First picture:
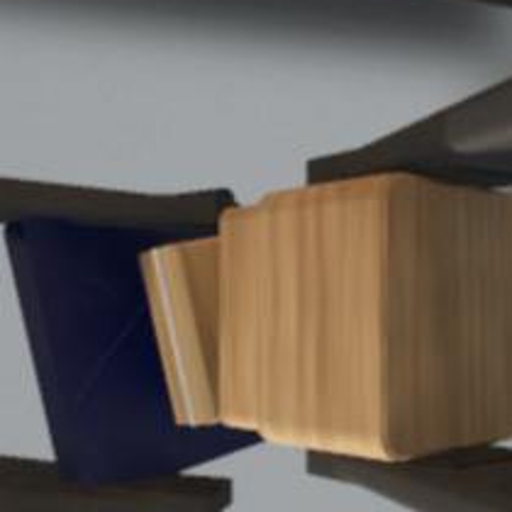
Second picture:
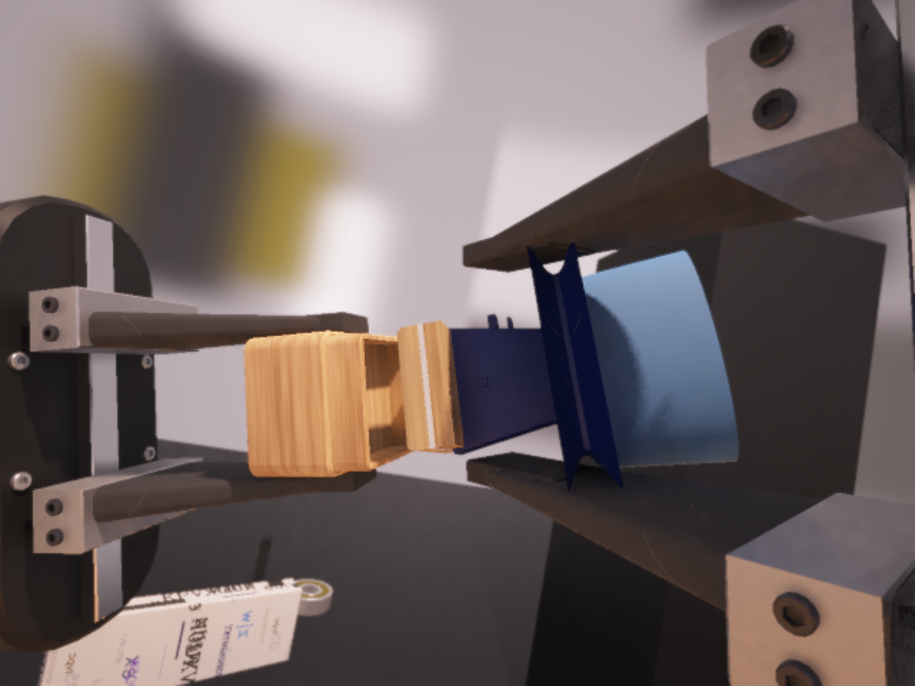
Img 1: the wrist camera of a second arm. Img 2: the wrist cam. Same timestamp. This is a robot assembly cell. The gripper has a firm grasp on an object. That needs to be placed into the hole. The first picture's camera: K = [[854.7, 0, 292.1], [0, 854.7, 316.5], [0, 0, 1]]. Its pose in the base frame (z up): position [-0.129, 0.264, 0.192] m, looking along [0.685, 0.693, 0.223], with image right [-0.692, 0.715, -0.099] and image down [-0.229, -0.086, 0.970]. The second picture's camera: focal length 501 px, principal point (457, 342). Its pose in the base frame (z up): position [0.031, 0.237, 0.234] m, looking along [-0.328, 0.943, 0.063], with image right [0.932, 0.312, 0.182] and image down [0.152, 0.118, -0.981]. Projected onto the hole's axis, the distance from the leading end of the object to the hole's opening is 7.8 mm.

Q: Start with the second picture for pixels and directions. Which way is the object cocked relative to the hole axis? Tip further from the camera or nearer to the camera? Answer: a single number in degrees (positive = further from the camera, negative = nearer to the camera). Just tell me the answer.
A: -6
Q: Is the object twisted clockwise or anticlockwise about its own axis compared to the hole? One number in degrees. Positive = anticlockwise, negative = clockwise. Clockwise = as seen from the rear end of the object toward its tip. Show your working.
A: Across its tip, its midline runs from (414, 345) to (425, 450)
Matched to the hole, that would run from (411, 343) to (427, 449)
So it's rolled about 11° clockwise
Answer: -11
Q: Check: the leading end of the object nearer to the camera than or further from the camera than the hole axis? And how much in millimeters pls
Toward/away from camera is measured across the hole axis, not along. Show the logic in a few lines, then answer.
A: The second picture: tip at (419, 396), hole at (394, 397)
The first picture: tip at (266, 316), hole at (296, 316)
Let g be the gap along the axis, d the offset away from the second picture's camera, and s the offset downward in the second picture
s ≈ 0.0 mm
In the second picture it looks 7.0 mm out along the axis: 0.9 g + 0.43 d = 7.0
In the first picture it looks 5.4 mm out along the axis: 0.7 g - 0.71 d + 0.04 s = 5.4
Solving: g = 7.8 mm, d = 0.0 mm
Answer: 0.0 mm
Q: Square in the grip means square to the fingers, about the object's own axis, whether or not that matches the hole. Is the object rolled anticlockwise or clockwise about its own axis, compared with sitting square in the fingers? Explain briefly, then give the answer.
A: Across its tip, its midline runs from (414, 345) to (425, 450)
Square in the fingers, that would run from (411, 343) to (428, 449)
So it's rolled about 12° clockwise
Answer: clockwise
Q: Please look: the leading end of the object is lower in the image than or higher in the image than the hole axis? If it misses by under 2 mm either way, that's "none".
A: none
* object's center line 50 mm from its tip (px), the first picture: (135, 338)
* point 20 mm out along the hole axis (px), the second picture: (461, 394)
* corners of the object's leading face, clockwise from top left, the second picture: (396, 332), (429, 355), (439, 451), (407, 448)
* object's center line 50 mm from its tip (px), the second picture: (605, 366)
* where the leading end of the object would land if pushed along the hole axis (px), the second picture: (394, 397)
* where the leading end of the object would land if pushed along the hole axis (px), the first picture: (296, 316)
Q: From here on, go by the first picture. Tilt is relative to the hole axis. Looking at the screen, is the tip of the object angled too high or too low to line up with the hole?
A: Too high
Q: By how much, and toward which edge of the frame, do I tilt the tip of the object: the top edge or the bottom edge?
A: 6° toward the bottom edge
